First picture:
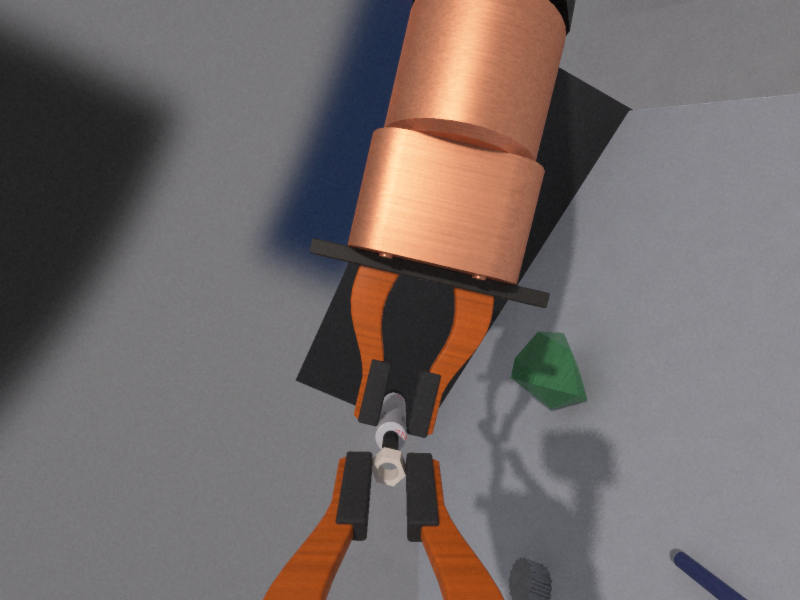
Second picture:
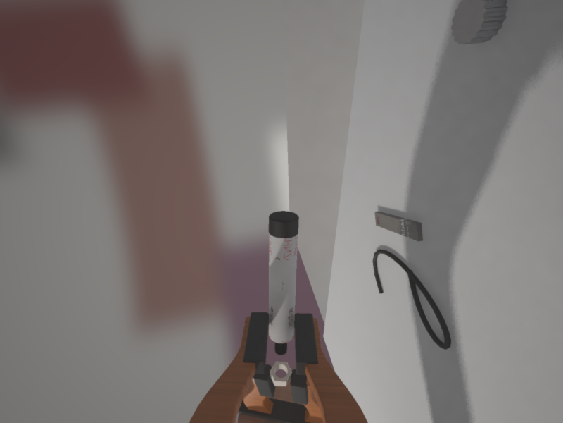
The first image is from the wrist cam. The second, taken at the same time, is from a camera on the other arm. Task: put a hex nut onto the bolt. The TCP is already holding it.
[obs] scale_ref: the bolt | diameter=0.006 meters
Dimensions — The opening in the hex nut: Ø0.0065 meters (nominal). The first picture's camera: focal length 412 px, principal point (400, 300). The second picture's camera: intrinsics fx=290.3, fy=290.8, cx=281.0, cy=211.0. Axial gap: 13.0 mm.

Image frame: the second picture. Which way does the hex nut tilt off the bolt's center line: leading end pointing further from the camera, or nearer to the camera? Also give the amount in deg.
16° nearer
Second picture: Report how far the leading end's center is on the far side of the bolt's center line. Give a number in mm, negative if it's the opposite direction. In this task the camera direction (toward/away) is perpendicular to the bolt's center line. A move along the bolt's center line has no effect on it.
0.1
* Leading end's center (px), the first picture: (389, 461)
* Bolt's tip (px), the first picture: (390, 446)
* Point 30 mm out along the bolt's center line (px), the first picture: (386, 483)
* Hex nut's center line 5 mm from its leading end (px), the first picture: (388, 471)
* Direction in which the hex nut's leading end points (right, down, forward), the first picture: [0.08, -0.26, 0.96]
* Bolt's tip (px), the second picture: (280, 350)
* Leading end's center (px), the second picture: (281, 371)
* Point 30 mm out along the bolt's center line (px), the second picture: (279, 396)
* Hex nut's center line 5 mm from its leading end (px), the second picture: (280, 375)
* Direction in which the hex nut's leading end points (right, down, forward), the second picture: [0.03, -0.81, -0.59]
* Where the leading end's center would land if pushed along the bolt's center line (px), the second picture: (281, 350)
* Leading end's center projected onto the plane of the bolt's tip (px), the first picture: (390, 447)
